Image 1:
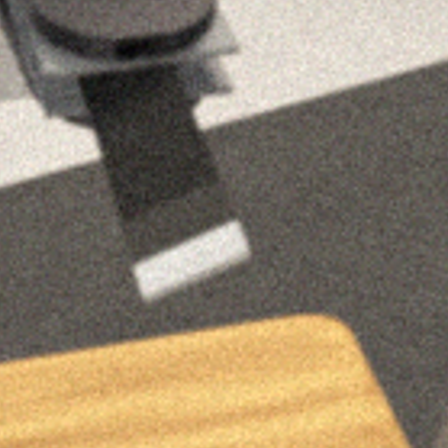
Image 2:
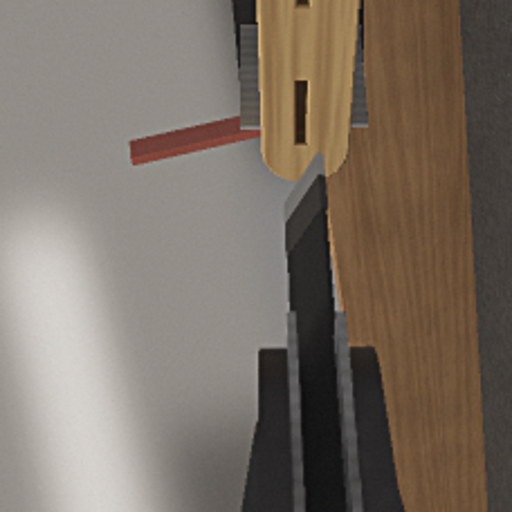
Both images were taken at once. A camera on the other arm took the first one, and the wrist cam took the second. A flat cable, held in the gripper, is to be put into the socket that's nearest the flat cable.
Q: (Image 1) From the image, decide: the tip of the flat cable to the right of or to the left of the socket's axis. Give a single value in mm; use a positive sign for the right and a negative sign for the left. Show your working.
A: Tip at [197, 276], socket at [206, 373]
Gap along the axis ≈ 11.2 mm
Pushed straight in, it lands at [233, 366]
Its miss has a component of 27.2 px to the right
Scale that way ≈ 11.65 px/mm
Offset = 27.2 / 11.65 = 2.3 mm
Answer: 2.3
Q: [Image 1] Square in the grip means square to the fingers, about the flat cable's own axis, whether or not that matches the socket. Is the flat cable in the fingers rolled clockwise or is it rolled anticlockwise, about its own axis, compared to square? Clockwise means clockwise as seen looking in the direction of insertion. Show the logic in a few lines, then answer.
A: Across its tip, its midline runs from [144, 299] to [250, 253]
Square in the fingers, that would run from [141, 283] to [252, 269]
So it's rolled about 24° clockwise
Answer: Clockwise
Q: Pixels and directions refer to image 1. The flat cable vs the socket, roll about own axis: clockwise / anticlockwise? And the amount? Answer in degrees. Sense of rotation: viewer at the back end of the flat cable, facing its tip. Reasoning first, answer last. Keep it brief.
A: Across its tip, its midline runs from [144, 299] to [250, 253]
Matched to the socket, that would run from [141, 283] to [252, 269]
So it's rolled about 24° clockwise
Answer: 24° clockwise
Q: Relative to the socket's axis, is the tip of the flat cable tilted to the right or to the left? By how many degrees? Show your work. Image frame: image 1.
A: Tip at [197, 276]
30 mm back along its center line: [128, 82]
If it were straight, that would be at [118, 82]
The difference has a component of 9.7 px to the right
At about 9.32 px/mm, that's 9.7 / 9.32 = 1.0 mm
Its back end leans asin(1.0 / 30) = 2° that way, so its tip points to the left
Answer: 2° left
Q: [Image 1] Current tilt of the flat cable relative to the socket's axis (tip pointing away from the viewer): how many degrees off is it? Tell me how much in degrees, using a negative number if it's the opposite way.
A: -1
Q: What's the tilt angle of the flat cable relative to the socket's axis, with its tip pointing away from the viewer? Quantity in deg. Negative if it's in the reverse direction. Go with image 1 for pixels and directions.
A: -1
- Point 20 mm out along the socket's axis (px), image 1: [147, 218]
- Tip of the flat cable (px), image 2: [303, 179]
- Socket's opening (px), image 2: [301, 114]
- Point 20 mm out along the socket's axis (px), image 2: [307, 213]
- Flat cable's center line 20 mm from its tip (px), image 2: [310, 295]
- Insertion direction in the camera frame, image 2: [-0.01, -0.77, 0.63]
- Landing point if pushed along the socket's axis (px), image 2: [300, 127]
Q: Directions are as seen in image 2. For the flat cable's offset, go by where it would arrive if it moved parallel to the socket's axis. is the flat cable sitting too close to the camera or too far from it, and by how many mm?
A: too far from the camera, 2.4 mm
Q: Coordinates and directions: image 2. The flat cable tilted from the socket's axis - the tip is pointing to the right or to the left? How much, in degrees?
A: 0°
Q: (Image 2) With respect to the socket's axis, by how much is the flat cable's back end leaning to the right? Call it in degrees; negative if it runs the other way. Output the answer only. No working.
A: 0
